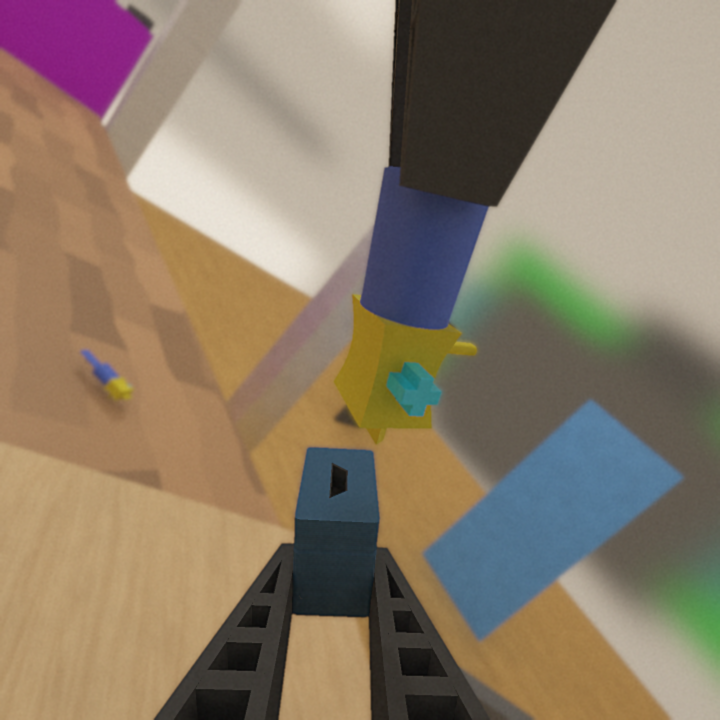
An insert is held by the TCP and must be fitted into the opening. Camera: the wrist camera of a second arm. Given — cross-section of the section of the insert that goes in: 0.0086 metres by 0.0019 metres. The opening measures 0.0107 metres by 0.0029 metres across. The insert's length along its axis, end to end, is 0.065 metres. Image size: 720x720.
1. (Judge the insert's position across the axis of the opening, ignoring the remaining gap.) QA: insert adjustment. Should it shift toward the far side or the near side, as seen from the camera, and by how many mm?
Far side, 6.9 mm
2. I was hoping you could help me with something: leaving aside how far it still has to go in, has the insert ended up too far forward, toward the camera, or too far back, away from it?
forward
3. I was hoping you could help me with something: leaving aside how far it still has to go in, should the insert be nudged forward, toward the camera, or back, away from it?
back
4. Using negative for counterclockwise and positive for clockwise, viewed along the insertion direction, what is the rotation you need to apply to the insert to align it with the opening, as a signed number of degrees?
+18°
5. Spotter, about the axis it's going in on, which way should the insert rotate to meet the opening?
Clockwise
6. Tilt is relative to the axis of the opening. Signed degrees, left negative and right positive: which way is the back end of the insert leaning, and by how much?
+8°
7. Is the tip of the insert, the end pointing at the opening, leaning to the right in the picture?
No
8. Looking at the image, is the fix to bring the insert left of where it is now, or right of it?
The fix is to bring it left.
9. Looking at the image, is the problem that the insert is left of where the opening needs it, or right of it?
It's right of it.
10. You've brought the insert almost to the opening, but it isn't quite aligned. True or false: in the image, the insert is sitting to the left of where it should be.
False
